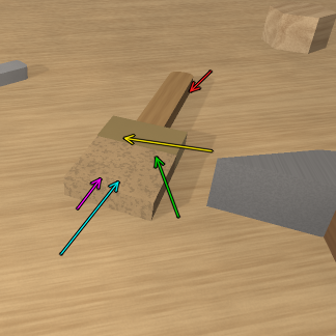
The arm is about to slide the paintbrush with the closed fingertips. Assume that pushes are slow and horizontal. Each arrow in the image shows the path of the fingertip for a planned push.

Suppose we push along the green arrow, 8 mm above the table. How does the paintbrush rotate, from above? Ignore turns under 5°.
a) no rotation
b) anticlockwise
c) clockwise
c
